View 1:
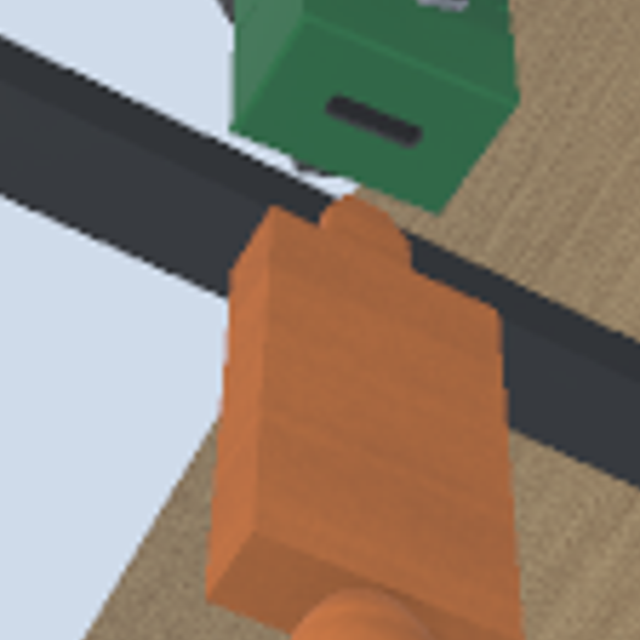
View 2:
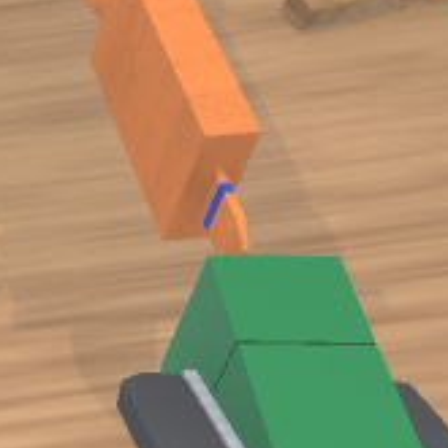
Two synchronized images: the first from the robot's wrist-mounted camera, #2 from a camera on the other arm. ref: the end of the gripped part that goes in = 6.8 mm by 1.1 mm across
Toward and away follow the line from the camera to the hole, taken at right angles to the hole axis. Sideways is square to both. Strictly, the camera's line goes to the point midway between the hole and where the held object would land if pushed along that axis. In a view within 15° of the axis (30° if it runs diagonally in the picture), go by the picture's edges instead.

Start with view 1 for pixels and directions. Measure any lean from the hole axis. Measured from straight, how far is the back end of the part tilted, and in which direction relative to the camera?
8°, toward the camera

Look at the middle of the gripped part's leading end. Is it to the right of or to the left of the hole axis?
left

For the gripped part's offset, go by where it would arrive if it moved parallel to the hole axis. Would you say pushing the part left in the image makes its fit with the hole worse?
Yes

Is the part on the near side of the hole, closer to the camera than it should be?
No

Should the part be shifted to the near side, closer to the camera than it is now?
Yes

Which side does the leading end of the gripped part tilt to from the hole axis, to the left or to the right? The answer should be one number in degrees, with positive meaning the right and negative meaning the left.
1

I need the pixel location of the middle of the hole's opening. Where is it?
[374, 121]

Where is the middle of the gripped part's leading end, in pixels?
[365, 205]

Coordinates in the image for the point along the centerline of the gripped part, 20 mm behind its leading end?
[365, 371]

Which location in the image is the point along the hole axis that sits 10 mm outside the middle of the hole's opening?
[377, 209]

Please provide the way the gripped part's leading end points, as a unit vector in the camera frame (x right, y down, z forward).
[0.00, -0.62, 0.78]

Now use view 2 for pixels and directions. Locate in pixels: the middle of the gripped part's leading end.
[241, 260]

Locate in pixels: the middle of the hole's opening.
[243, 312]

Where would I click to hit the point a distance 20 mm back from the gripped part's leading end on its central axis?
[184, 133]

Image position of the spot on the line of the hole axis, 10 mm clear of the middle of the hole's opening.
[220, 245]

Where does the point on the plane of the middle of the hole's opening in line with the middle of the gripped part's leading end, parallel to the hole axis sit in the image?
[260, 312]

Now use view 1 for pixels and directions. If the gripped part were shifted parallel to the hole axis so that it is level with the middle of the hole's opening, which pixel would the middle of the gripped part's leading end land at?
[364, 138]

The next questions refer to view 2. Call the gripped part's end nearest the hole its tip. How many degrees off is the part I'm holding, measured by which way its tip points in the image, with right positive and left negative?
3°
